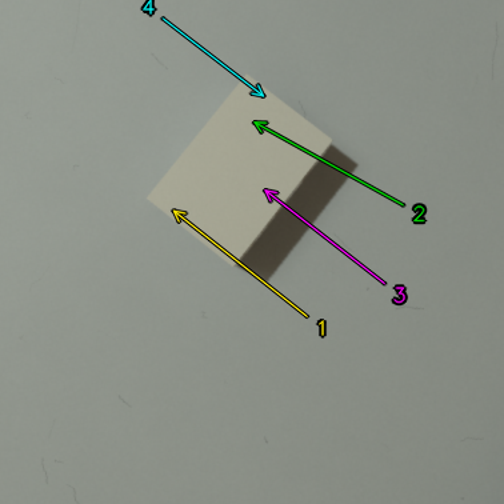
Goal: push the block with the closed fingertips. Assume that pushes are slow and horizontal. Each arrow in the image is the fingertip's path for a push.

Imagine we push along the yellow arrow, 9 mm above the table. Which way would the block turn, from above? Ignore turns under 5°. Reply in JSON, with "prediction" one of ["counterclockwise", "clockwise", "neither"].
{"prediction": "clockwise"}

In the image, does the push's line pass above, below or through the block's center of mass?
Below it

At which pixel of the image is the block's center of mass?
(241, 173)

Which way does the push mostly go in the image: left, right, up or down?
left

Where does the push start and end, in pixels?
From (307, 316) to (173, 211)
